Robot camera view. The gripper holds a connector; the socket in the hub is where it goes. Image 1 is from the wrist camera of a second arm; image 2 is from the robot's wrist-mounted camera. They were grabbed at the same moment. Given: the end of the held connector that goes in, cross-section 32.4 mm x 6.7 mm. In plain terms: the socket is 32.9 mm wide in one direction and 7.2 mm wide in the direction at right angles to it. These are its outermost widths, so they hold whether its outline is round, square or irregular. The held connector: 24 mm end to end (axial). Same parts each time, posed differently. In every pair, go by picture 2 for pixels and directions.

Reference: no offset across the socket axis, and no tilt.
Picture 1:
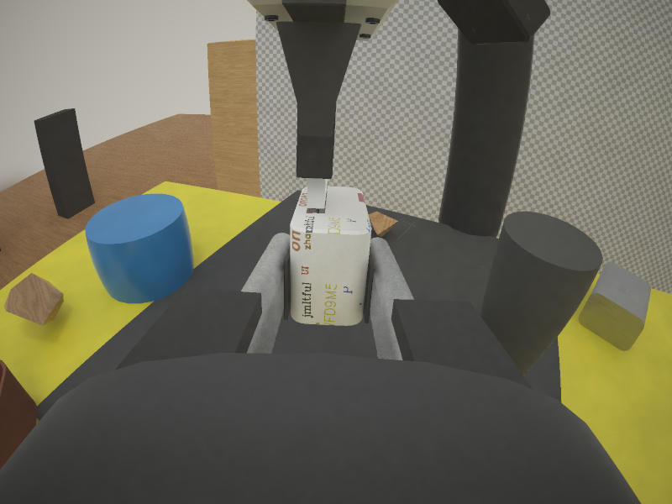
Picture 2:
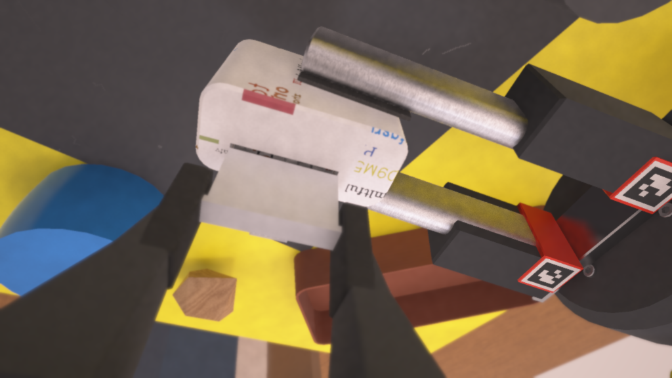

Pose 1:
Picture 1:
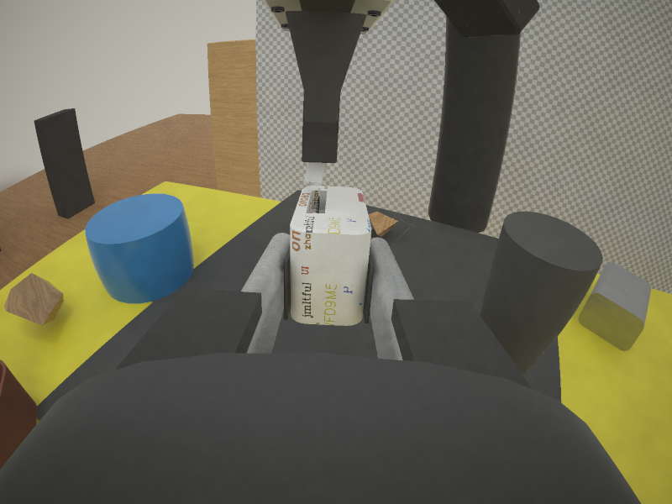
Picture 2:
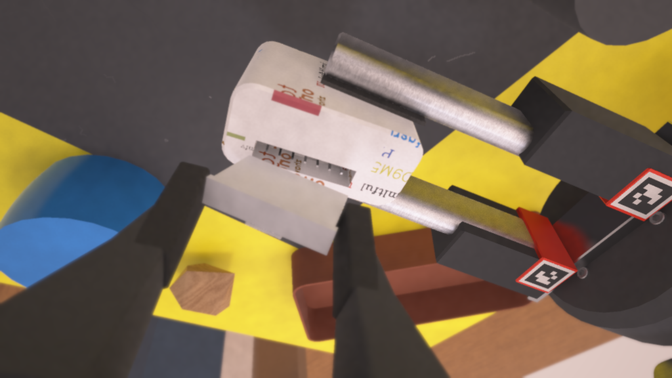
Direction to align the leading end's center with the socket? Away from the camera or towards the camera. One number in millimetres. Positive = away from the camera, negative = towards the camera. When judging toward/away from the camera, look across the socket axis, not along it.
-2.6
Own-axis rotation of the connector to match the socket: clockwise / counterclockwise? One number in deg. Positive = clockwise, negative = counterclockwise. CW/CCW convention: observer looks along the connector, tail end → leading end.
3
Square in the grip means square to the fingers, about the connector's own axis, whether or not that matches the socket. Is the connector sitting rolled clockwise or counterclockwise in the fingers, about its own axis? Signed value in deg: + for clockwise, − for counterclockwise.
2
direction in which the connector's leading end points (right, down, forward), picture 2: [0.19, -0.34, 0.92]

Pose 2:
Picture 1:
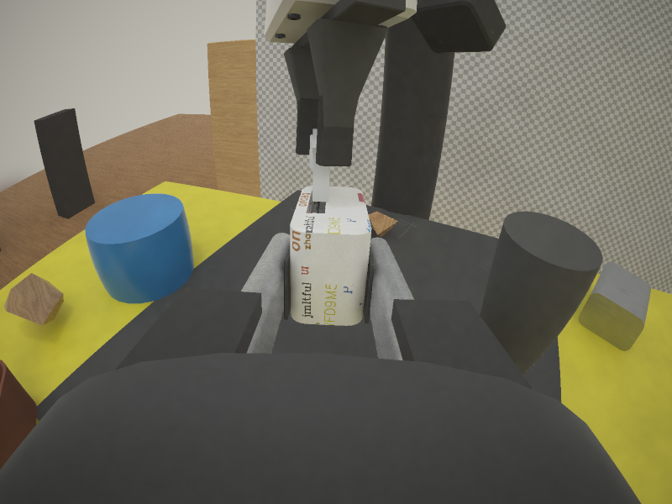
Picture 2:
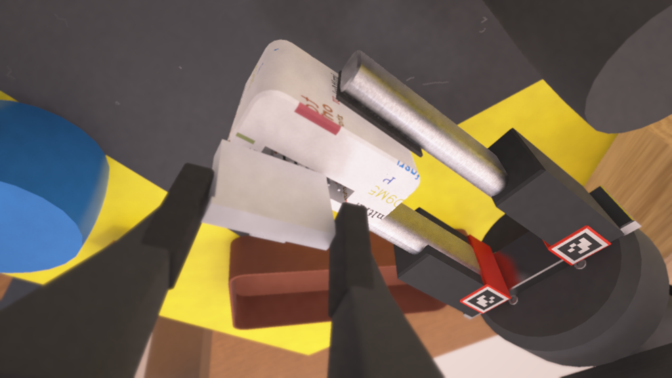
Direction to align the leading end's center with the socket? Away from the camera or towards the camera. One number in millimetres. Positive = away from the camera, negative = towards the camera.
5.8
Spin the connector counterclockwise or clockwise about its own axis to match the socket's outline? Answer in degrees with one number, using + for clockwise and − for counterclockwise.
4
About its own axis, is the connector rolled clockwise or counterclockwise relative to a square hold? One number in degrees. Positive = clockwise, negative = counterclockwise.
14
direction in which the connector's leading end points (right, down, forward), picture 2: [-0.15, -0.72, 0.68]

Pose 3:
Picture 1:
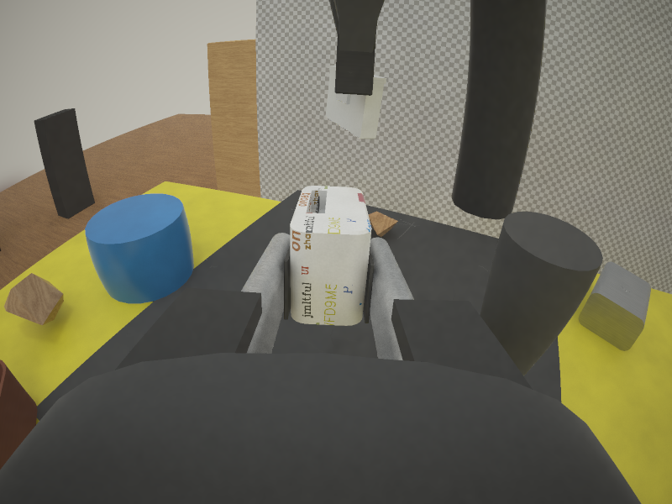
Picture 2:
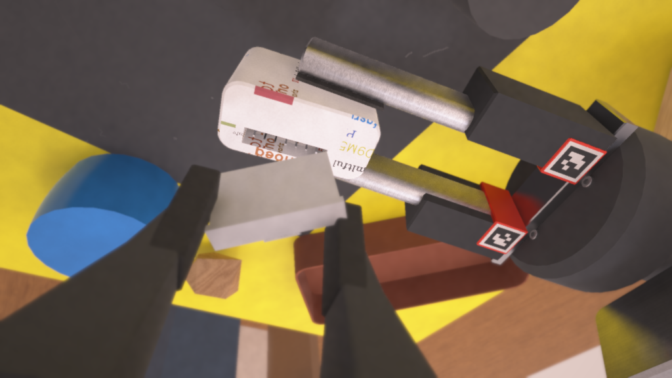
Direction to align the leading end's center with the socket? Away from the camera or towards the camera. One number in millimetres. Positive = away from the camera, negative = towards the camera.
11.4
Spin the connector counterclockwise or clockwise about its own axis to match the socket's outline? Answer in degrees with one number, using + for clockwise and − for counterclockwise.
26
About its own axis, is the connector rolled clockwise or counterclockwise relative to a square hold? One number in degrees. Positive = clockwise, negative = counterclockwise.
-26
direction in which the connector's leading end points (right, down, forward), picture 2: [-0.17, -0.62, 0.76]

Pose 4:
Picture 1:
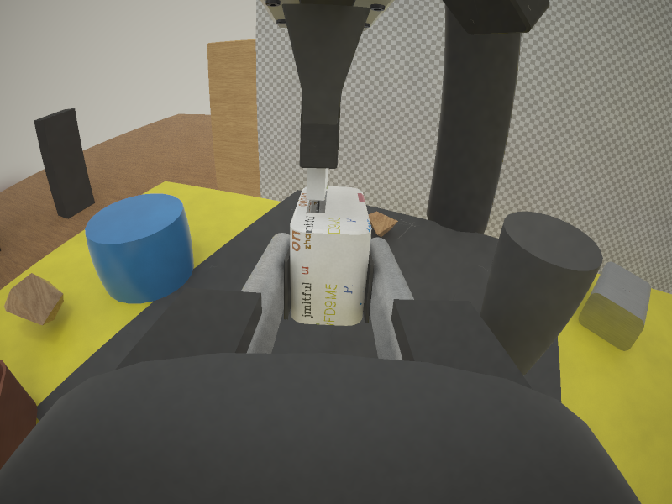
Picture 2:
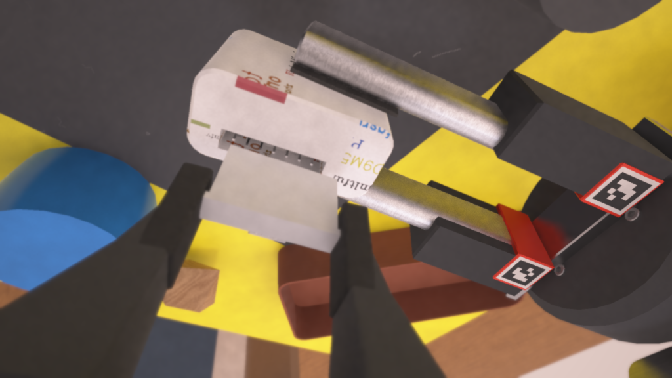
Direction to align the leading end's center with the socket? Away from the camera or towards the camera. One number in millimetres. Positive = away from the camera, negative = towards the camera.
-0.2
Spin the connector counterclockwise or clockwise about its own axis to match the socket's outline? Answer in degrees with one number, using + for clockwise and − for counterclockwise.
-1
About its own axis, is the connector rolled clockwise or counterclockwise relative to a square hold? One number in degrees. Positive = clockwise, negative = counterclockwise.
4
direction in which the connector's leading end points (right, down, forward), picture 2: [0.00, -0.63, 0.77]
